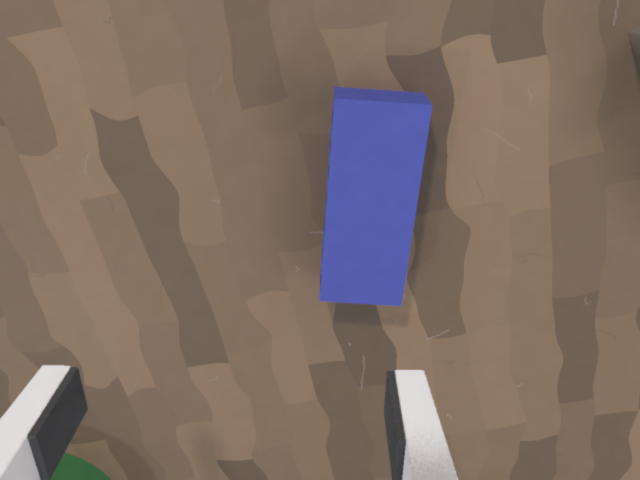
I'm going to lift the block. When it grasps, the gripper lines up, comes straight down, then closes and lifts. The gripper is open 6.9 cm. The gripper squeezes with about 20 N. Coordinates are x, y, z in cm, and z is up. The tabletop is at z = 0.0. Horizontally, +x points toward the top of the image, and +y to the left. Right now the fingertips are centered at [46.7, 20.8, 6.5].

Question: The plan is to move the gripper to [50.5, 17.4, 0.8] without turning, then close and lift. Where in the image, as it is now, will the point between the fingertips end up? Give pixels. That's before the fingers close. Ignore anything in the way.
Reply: [374, 153]

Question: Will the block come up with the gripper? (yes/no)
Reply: yes

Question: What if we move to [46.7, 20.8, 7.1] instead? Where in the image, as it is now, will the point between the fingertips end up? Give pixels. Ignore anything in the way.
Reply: [229, 408]

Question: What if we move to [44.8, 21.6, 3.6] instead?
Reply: [227, 370]

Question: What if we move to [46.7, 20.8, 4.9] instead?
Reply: [244, 346]

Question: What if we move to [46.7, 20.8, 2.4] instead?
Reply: [255, 293]

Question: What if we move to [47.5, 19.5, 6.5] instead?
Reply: [290, 359]
